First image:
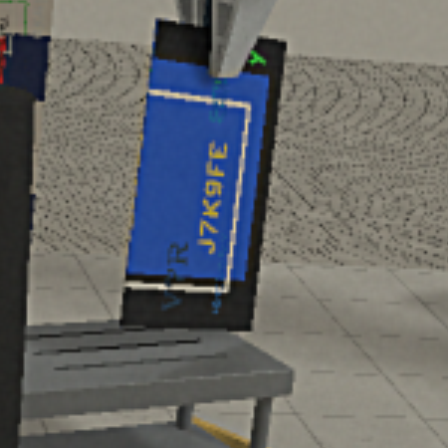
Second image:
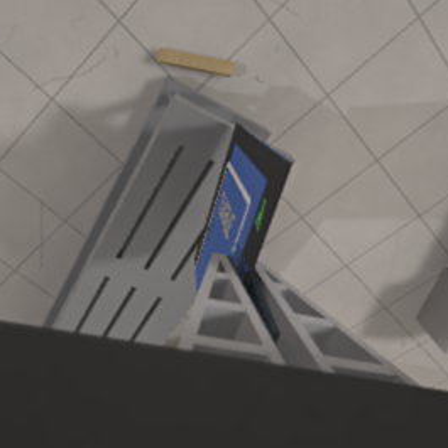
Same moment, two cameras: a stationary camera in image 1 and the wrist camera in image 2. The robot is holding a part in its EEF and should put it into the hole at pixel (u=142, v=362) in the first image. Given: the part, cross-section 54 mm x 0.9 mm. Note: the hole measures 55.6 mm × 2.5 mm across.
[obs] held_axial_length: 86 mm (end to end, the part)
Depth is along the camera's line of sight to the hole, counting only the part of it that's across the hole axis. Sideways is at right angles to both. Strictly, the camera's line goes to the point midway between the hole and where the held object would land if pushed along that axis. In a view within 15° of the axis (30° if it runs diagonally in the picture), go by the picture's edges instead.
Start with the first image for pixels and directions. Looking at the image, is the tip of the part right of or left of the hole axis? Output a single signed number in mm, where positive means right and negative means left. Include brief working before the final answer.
Tip at [187, 329], hole at [142, 362]
Gap along the axis ≈ 6.2 mm
Pushed straight in, it lands at [184, 349]
Its miss has a component of 40.9 px right
Scale that way ≈ 3.52 px/mm
Offset = 40.9 / 3.52 = 11.6 mm
Answer: 11.6

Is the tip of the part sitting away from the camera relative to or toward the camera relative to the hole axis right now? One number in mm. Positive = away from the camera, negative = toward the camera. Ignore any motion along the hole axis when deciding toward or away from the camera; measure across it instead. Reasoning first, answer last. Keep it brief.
The first image: tip at [187, 329], hole at [142, 362]
The second image: tip at [215, 194], hole at [204, 231]
Let g be the gap along the axis, d the offset away from the first image's camera, and s the offset to the right in the first image
s ≈ 11.6 mm
In the first image it looks 10.8 mm out along the axis: 0.95 g + 0.31 d = 10.8
In the second image it looks -12.4 mm out along the axis: 0.51 g - 0.84 d - 0.19 s = -12.4
Solving: g = 6.2 mm, d = 15.9 mm
Answer: 15.9

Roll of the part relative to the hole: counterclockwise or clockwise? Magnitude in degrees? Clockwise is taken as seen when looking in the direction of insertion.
14 deg counterclockwise

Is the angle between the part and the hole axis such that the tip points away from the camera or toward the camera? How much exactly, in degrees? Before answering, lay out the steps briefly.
If it were straight, the part would be seen about 73° from end-on
It's seen about 86° from end-on
Its rear end leans 86 - 73 = 13° away from the camera, so its tip points toward the camera
Answer: 13 deg toward

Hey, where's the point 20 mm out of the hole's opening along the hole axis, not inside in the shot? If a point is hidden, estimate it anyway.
[149, 294]

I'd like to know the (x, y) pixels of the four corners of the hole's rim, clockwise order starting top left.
[52, 367], [223, 353], [228, 356], [56, 370]

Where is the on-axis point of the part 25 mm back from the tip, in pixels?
[197, 242]

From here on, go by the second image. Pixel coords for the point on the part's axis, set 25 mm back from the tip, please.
[220, 211]

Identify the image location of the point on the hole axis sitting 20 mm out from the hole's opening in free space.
[211, 257]

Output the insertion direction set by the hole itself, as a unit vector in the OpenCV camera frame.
[-0.01, -0.54, 0.84]

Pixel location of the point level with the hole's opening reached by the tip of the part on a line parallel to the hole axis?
[212, 187]

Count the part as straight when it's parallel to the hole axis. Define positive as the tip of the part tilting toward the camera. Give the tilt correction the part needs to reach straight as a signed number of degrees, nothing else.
13

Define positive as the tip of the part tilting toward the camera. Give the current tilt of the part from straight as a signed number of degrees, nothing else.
-13
